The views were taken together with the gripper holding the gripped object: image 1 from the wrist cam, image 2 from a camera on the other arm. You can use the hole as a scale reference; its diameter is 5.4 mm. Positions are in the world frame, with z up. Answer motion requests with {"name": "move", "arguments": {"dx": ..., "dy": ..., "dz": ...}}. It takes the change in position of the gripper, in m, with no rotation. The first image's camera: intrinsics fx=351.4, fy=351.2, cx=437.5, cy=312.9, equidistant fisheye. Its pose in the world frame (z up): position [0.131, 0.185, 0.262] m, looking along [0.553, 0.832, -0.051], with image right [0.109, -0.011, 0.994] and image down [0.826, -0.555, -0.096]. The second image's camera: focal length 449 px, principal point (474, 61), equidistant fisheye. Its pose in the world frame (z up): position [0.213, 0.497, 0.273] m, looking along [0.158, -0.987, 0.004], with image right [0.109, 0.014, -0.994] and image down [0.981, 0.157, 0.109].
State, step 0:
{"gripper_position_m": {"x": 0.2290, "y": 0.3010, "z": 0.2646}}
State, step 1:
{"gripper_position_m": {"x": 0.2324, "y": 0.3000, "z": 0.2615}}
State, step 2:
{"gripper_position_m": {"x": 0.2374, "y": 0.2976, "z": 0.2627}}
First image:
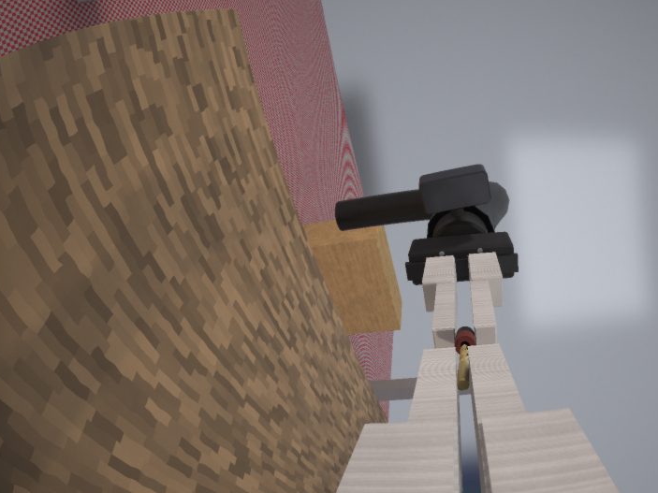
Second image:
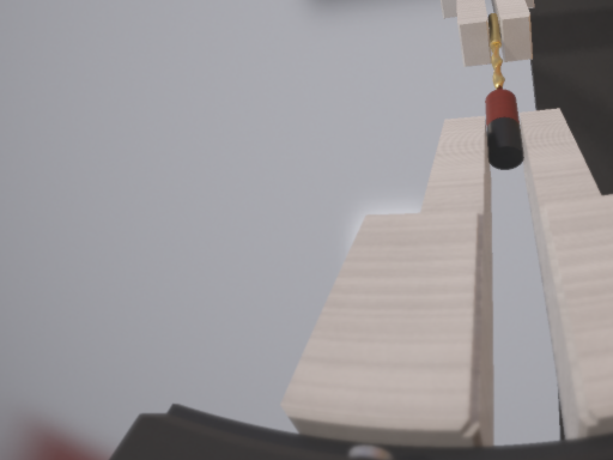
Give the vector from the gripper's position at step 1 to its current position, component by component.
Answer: {"x": 0.0050, "y": -0.0024, "z": 0.0012}
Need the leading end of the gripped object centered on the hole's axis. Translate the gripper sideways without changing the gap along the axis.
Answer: {"name": "move", "arguments": {"dx": 0.0000, "dy": 0.0000, "dz": 0.0001}}
